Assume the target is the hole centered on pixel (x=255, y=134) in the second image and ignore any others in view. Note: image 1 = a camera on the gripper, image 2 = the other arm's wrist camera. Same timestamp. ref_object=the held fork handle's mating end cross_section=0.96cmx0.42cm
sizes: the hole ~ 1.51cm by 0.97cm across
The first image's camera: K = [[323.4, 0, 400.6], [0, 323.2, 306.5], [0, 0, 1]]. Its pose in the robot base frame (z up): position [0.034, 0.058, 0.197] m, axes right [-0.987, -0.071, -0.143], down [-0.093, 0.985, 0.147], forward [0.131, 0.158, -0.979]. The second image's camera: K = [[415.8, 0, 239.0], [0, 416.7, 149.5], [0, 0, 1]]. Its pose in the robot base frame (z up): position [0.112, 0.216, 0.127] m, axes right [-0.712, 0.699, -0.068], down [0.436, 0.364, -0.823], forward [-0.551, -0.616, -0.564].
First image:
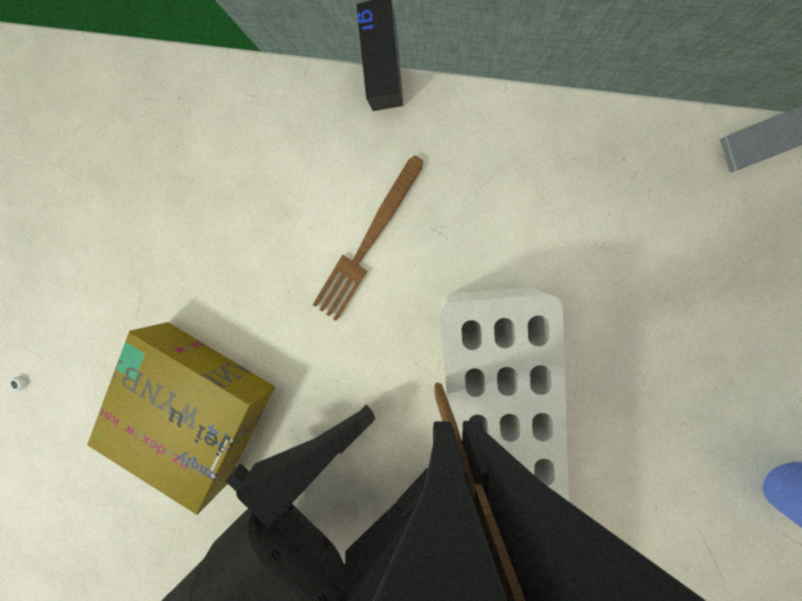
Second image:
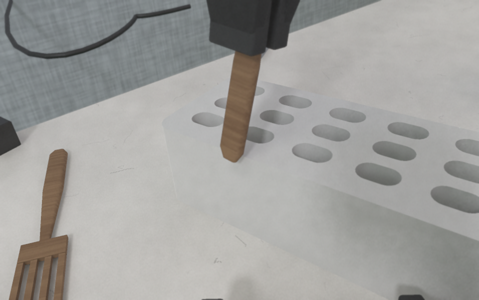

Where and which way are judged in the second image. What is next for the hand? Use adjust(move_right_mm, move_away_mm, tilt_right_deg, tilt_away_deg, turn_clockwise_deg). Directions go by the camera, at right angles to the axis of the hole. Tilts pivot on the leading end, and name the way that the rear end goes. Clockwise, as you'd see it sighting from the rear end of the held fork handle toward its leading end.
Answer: adjust(10.3, 15.8, -13, -4, -1)
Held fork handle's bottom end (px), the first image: (437, 387)
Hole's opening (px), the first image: (475, 382)
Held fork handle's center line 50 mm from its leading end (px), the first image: (461, 458)
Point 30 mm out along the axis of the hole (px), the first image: (481, 410)
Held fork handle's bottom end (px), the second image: (230, 158)
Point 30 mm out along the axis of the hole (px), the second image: (252, 62)
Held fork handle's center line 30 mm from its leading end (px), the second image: (243, 80)
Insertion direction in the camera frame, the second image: [0.07, 0.82, 0.56]
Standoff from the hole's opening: 0.6 mm
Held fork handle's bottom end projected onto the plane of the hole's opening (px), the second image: (230, 160)
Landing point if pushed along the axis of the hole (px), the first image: (437, 387)
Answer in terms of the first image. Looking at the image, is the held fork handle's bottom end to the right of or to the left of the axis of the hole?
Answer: Left
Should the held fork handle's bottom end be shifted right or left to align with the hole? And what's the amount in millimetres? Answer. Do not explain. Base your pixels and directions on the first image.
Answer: Right, 18.8 mm
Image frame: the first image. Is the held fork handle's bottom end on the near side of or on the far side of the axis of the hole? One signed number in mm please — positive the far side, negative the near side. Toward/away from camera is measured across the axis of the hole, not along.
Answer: 1.8
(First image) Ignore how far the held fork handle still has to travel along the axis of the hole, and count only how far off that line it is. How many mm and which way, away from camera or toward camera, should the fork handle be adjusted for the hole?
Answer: 1.8 mm toward the camera.
